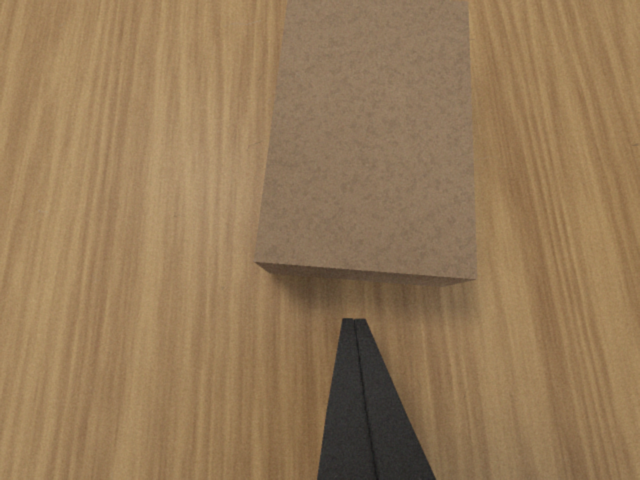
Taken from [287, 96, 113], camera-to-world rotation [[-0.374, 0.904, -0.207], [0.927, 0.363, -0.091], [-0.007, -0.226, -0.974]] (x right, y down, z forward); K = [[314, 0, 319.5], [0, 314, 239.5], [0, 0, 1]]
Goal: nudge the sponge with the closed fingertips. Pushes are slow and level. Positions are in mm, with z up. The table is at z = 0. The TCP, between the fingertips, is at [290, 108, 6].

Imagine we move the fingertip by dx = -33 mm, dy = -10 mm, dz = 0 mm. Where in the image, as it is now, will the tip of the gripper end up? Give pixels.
[358, 234]

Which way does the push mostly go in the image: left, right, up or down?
up

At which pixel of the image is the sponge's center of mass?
[366, 141]

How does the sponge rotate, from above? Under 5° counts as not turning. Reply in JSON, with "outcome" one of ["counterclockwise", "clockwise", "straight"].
{"outcome": "straight"}
